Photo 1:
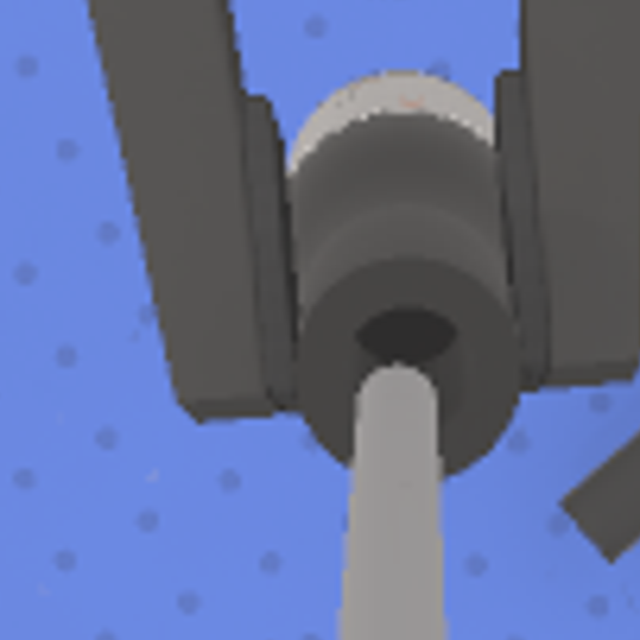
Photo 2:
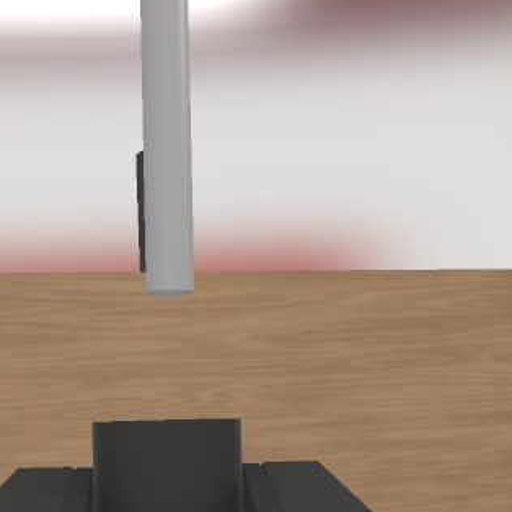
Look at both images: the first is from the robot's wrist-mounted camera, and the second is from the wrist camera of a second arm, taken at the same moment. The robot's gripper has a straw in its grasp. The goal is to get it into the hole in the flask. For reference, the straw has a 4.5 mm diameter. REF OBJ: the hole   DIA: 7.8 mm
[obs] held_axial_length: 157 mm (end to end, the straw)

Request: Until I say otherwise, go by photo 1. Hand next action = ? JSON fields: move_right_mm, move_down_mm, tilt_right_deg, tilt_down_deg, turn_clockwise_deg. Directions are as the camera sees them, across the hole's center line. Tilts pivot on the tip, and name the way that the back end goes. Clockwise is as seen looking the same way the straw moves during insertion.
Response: {"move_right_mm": 0.7, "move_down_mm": -0.2, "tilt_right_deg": 0, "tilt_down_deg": 0, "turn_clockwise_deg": 0}
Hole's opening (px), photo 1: (408, 371)
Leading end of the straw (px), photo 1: (397, 404)
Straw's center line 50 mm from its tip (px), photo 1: (393, 567)
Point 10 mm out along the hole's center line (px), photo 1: (409, 395)
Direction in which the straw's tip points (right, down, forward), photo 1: [0.02, -0.16, 0.99]
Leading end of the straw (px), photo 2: (170, 292)
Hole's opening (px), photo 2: (166, 420)
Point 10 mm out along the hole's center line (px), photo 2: (163, 314)
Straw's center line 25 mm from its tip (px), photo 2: (164, 30)
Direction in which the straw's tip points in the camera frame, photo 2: [0.02, 1.00, -0.04]
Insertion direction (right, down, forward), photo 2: [0.03, 1.00, -0.04]
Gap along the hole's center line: 12.0 mm
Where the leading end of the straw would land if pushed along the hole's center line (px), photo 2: (173, 420)
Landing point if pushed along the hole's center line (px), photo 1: (396, 374)

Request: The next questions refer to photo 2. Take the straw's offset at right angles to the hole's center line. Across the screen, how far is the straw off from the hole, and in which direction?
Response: 0.7 mm to the right
